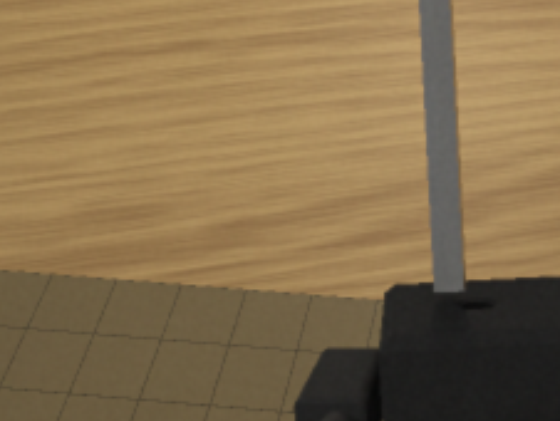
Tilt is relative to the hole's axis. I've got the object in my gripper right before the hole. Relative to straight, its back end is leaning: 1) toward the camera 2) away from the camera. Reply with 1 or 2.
2
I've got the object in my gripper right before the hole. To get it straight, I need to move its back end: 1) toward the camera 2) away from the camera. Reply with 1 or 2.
1
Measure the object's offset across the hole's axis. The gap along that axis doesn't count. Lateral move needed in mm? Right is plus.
4 mm
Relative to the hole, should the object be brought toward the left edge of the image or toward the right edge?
It should be brought toward the right edge.
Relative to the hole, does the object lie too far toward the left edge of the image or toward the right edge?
It lies too far toward the left edge.
